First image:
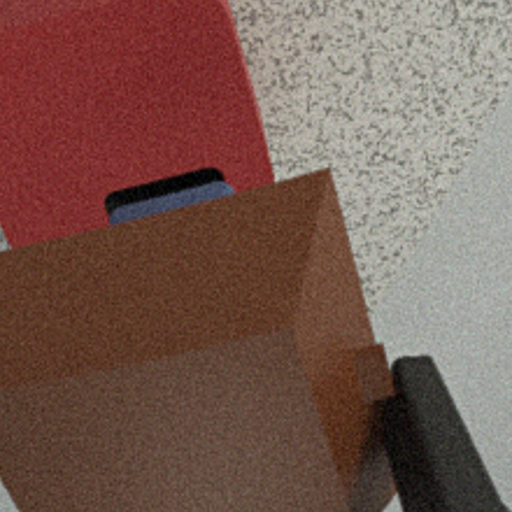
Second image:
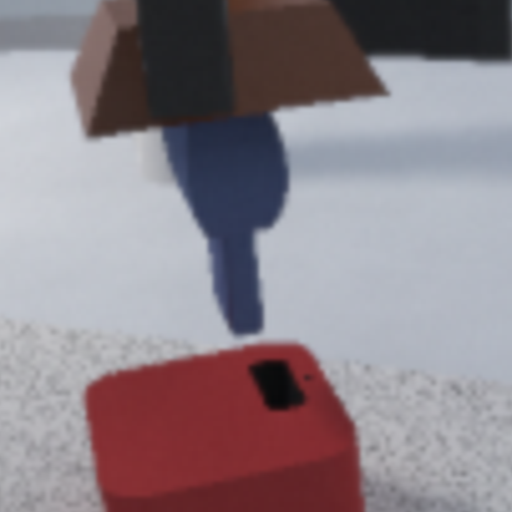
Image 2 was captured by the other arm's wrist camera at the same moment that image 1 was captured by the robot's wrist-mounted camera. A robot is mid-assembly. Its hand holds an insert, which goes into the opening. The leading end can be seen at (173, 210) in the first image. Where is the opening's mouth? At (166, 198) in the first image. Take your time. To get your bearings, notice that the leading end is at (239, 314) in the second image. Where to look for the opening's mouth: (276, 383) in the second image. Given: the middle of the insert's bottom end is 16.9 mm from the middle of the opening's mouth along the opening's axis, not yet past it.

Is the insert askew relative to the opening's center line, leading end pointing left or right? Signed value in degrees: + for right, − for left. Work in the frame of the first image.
1
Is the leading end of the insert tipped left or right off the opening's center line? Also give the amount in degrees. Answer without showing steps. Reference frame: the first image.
Right, 1°
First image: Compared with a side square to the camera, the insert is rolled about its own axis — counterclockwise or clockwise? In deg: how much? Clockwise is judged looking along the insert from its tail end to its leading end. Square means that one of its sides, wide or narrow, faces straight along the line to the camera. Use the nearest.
Counterclockwise, 18°
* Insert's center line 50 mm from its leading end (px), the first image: (170, 384)
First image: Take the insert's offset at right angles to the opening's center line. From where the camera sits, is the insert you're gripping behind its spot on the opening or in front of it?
In front
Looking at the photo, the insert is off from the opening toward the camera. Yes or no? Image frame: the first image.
Yes
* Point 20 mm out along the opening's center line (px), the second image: (267, 302)
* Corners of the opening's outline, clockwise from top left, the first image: (100, 194), (220, 163), (231, 201), (113, 231)
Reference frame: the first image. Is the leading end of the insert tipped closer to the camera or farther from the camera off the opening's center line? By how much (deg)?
0°
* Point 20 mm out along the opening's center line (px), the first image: (165, 249)
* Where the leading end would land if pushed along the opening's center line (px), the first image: (173, 169)
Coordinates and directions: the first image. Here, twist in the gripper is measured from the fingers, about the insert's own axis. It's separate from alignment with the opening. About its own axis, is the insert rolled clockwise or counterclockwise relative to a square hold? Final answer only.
Counterclockwise
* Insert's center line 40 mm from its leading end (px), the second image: (219, 139)
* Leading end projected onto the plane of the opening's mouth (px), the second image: (248, 382)
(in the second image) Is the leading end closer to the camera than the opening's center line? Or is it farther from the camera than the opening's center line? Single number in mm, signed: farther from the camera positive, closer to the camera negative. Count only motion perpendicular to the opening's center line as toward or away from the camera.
2.5
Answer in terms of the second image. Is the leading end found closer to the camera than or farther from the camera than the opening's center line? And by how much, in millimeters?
Farther, 2.5 mm
